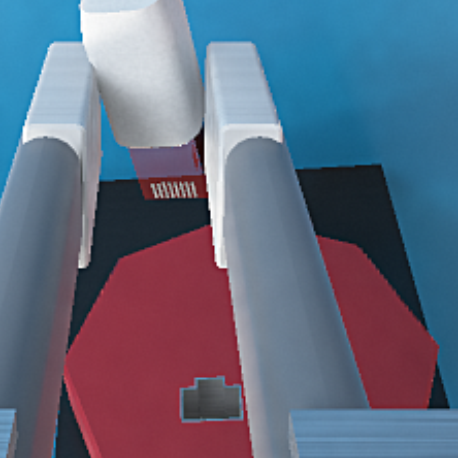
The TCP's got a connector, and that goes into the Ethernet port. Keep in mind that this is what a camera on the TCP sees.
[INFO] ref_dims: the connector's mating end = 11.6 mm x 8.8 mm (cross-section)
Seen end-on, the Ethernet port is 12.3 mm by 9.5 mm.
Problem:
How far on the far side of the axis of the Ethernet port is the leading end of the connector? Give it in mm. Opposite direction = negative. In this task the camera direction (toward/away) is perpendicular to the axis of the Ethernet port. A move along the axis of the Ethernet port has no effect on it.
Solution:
+4.5
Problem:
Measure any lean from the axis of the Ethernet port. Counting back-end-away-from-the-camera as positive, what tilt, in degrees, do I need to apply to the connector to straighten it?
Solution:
-3.1 degrees
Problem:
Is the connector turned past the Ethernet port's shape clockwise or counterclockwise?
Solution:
clockwise
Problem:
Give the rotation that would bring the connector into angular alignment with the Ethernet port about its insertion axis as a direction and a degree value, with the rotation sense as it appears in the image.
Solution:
anticlockwise 10.9 deg
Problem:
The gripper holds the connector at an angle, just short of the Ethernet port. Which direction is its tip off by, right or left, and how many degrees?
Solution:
Right, 7.9 degrees
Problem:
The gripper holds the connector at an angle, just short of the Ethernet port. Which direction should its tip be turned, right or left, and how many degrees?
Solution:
Left, 7.9 degrees
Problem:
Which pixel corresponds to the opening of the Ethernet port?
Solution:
[211, 403]
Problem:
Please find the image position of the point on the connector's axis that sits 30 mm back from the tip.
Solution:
[140, 47]
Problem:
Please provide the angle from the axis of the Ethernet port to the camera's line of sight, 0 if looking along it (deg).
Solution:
31.5 degrees
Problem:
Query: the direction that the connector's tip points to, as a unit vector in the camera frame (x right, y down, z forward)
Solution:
[0.22, 0.80, 0.56]
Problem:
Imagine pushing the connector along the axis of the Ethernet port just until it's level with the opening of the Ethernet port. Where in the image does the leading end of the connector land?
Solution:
[198, 385]
